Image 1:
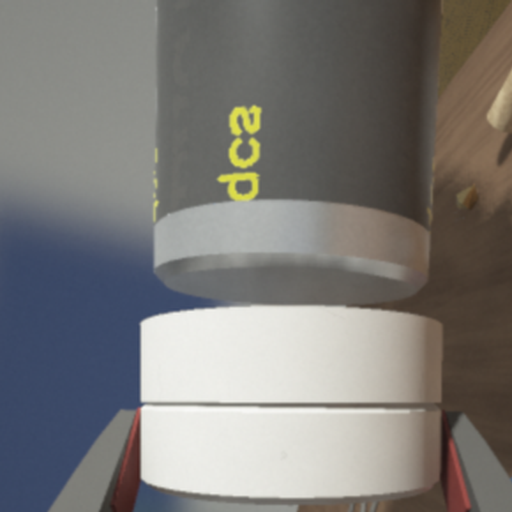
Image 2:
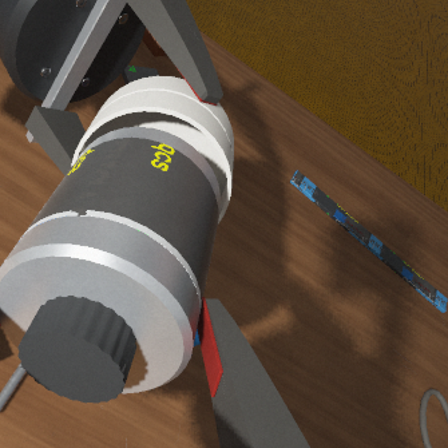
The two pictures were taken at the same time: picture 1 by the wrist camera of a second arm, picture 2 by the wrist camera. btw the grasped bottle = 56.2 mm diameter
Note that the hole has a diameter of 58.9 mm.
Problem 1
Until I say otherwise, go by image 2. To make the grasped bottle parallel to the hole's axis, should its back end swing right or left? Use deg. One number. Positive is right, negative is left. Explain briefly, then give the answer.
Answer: Leading end at (143, 200)
50 mm back along its center line: (105, 289)
If it were straight, that would be at (113, 291)
The difference has a component of 8.9 px left
At about 3.4 px/mm, that's 8.9 / 3.4 = 2.6 mm
Its back end leans asin(2.6 / 50) = 3° that way, so its leading end points right
So: 3
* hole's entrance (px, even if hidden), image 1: (291, 330)
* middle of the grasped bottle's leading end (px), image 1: (290, 290)
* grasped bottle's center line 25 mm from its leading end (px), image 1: (294, 167)
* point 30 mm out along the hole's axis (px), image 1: (292, 186)
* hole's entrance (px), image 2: (147, 189)
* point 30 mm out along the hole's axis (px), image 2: (132, 235)
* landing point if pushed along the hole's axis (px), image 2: (147, 188)
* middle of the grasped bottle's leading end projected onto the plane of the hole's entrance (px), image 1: (290, 330)
